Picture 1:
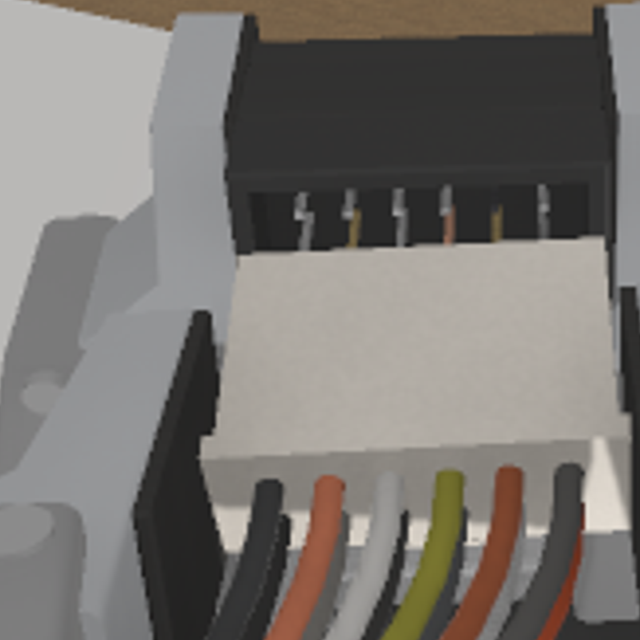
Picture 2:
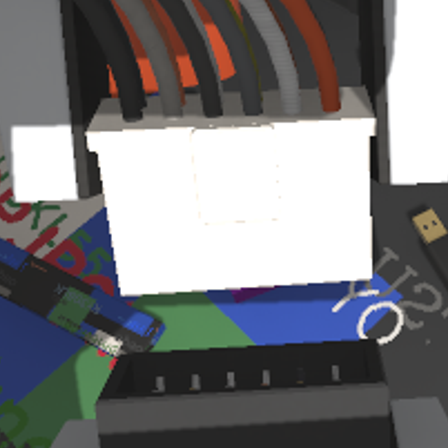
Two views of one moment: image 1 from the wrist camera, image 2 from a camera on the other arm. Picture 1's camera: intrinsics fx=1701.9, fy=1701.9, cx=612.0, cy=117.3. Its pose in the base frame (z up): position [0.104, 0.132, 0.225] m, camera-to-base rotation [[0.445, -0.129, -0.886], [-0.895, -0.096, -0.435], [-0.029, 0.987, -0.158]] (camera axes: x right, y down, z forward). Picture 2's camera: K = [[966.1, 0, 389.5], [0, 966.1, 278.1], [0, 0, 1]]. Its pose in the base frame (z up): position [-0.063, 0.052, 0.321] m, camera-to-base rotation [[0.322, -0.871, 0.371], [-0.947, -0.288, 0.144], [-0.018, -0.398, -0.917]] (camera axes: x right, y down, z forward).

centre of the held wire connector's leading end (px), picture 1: x=427, y=290
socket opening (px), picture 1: x=422, y=242
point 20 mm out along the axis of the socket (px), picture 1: x=414, y=395
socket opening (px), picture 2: x=246, y=367
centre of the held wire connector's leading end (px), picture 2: x=248, y=266
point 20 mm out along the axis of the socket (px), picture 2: x=233, y=201
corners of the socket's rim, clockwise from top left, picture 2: x=131, y=357, x=363, y=343, x=370, y=378, x=114, y=393
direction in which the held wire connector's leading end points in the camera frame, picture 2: [0.01, 0.88, 0.47]
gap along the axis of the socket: 1.13 cm
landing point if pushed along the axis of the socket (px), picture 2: x=255, y=356
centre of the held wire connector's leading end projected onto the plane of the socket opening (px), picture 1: x=431, y=209
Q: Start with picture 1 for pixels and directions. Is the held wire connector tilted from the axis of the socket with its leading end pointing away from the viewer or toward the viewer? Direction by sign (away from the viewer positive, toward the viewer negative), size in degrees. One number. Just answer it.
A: -11
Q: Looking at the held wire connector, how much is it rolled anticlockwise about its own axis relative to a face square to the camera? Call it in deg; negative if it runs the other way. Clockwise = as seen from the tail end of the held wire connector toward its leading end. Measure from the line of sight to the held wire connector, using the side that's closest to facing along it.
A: 5
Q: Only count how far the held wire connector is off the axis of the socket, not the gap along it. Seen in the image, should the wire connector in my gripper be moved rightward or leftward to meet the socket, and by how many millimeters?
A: Leftward, 0.6 mm
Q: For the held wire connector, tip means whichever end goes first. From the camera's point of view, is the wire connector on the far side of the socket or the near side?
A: The near side
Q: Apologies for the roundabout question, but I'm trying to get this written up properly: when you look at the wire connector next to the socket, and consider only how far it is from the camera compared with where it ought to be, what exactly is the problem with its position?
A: It's too close to the camera
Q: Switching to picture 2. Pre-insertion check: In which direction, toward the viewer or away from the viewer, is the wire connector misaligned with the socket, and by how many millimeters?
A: Away from the viewer, 3.3 mm
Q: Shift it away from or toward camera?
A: Toward
